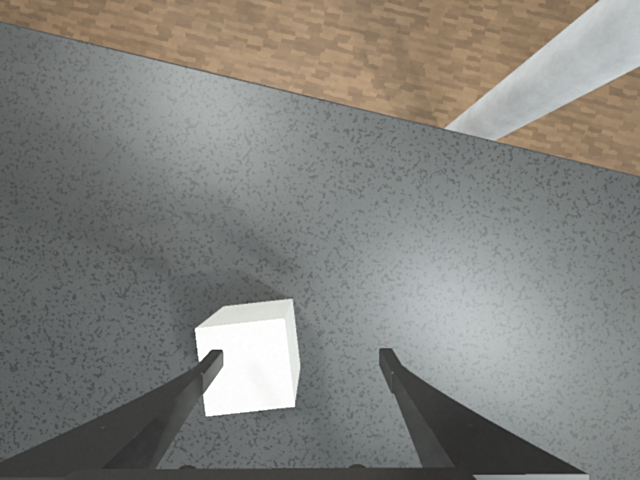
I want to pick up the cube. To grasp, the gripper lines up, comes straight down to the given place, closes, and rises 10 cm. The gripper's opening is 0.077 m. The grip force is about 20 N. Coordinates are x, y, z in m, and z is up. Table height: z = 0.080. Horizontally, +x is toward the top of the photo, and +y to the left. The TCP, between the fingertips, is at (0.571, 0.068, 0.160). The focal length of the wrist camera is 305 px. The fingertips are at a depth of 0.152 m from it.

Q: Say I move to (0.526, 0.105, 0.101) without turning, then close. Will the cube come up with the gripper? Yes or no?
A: No

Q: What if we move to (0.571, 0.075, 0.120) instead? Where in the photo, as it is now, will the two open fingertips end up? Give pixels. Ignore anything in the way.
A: (233, 331) and (355, 330)

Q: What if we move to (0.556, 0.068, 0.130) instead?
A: (240, 362) and (369, 361)
